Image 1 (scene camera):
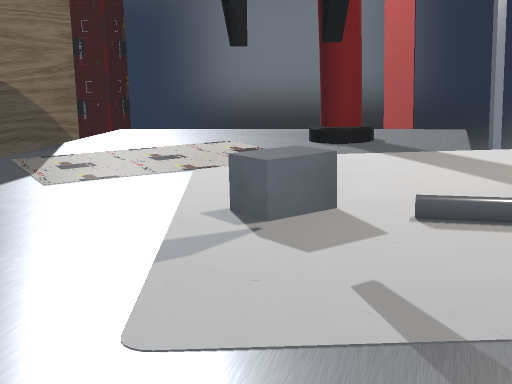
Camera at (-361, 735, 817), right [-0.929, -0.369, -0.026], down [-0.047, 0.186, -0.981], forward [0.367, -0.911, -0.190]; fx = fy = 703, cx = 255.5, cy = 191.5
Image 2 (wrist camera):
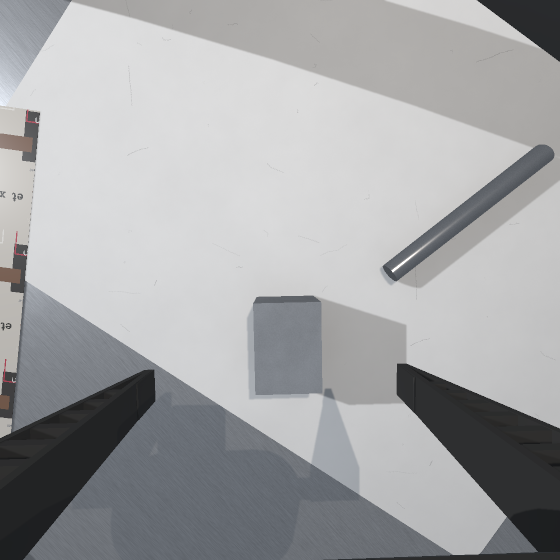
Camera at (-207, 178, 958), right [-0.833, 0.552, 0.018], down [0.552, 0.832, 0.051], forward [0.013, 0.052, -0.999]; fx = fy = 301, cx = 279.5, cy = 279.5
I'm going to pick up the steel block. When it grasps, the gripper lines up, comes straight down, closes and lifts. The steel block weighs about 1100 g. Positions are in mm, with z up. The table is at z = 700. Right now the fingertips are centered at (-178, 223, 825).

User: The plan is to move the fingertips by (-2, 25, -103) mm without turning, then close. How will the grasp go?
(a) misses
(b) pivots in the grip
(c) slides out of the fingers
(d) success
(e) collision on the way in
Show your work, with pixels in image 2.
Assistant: Open fingertips: (226, 358) and (363, 354)
Their height above the table: 22 mm
Way in: clear.
The fingers overlap it by 22 mm from their tips.
Width at the pads: 48 mm
Once gripped, the pads press on it head-on.
Weight: about 1100 g
Center of mass: (286, 341), 12 mm horizontally from the middle of where it's gripped
The pads can hold that.
Answer: d

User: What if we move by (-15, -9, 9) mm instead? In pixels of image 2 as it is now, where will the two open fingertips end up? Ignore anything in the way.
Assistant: (164, 356) and (425, 350)

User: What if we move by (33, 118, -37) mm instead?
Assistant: (248, 552) and (431, 546)

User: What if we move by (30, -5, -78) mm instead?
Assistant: (159, 358) and (312, 355)

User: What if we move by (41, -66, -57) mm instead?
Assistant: (76, 298) and (250, 295)
